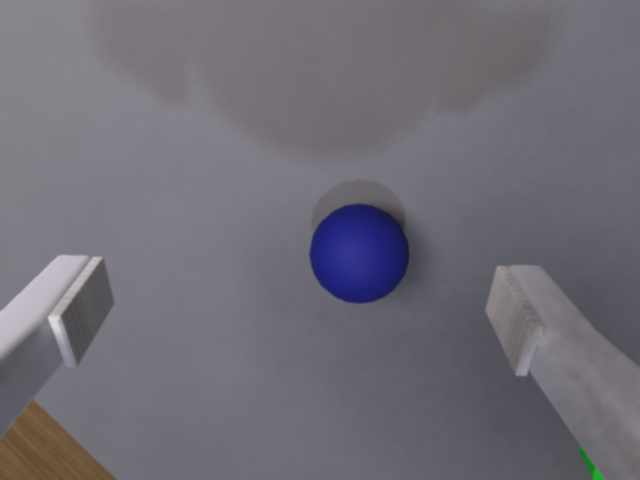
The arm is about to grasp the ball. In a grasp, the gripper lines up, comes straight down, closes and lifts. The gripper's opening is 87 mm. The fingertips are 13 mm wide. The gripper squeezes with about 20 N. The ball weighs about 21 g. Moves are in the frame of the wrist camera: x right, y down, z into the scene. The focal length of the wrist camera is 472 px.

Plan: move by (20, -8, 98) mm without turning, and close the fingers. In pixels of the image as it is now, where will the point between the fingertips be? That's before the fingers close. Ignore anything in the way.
(356, 245)

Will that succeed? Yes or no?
Yes
